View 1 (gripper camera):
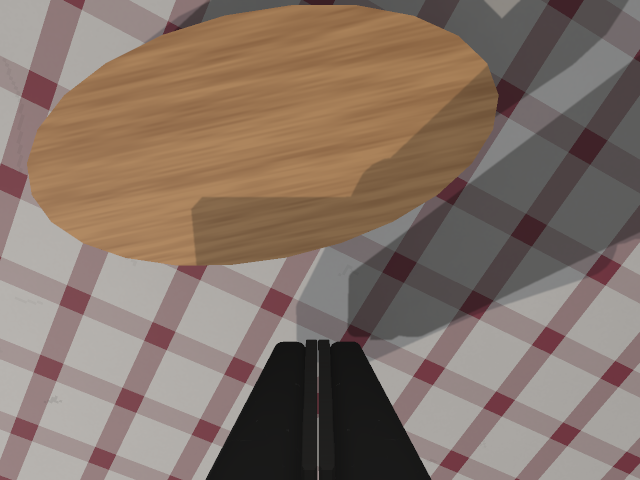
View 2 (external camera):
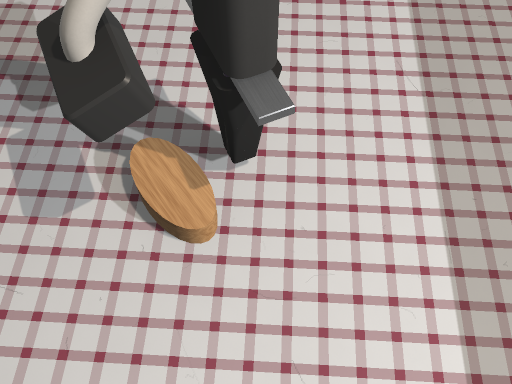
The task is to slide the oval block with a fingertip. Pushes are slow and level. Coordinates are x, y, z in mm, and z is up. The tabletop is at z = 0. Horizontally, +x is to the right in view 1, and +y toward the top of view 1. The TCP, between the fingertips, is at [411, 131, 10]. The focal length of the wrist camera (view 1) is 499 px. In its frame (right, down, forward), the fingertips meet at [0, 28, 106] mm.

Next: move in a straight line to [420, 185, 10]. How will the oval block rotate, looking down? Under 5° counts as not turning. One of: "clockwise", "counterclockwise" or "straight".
counterclockwise

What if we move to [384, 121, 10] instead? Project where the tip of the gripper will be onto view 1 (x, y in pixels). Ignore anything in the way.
[194, 411]
